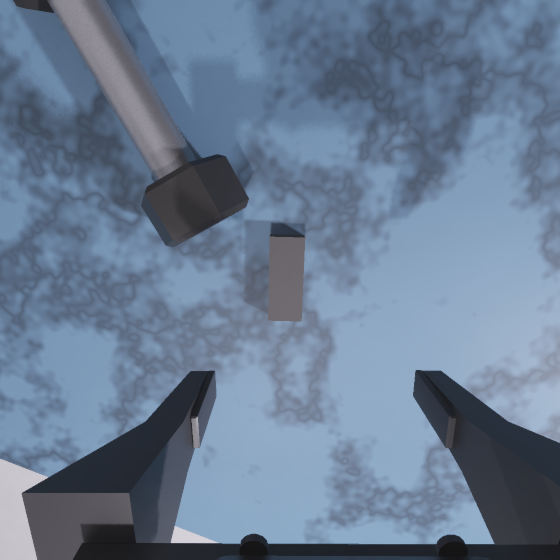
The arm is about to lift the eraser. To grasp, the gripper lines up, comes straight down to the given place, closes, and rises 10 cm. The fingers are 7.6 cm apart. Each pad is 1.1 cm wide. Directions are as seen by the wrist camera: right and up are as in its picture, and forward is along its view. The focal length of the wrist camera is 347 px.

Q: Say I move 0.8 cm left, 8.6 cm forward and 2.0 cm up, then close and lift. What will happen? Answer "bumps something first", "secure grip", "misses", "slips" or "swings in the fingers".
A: secure grip

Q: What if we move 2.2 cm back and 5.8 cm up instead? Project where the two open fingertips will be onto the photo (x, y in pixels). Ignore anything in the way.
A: (203, 222) and (440, 220)

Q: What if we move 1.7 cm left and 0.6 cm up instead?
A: (170, 368) and (368, 367)

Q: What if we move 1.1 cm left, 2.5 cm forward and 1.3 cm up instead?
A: (201, 338) and (368, 337)

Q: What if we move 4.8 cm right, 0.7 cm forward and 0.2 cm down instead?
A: (336, 381) and (525, 381)
